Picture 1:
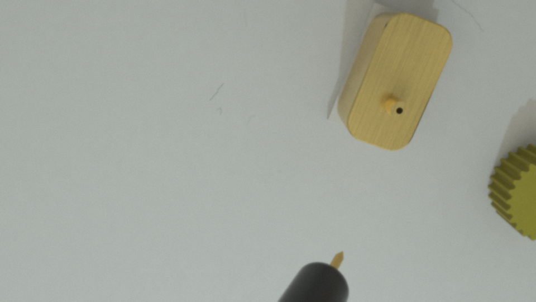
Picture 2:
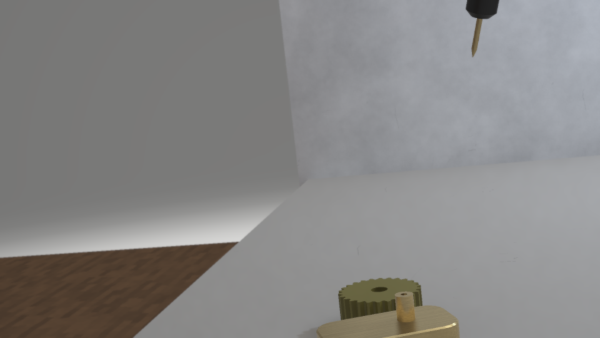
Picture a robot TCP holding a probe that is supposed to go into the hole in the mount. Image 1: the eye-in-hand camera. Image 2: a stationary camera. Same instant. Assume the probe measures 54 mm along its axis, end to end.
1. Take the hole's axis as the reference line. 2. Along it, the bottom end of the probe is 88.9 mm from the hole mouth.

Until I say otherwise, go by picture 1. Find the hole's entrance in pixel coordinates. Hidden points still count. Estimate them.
(399, 110)

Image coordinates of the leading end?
(342, 251)

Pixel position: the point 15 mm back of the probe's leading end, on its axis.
(323, 283)

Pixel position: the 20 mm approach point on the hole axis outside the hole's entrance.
(414, 122)

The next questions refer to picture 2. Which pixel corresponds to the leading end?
(472, 57)

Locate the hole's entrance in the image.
(403, 294)

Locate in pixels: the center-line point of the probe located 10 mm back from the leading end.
(477, 29)

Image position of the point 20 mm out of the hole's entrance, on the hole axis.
(399, 244)

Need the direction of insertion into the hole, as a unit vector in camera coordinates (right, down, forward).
[0.11, 0.99, 0.13]

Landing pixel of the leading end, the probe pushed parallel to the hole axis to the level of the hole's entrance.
(492, 302)

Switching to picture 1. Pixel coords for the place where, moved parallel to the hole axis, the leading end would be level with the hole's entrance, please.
(310, 144)

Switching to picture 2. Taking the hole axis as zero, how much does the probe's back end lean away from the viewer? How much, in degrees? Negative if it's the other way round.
-18

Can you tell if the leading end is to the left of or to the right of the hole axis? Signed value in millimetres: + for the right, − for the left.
33

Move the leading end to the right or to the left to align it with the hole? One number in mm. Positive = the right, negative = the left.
-33

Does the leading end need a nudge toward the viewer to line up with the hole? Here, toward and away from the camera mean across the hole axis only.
No

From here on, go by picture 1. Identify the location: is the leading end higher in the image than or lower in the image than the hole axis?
Lower

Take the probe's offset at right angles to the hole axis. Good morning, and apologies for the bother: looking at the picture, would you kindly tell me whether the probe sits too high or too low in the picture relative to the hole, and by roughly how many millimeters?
Too low, by 14 mm
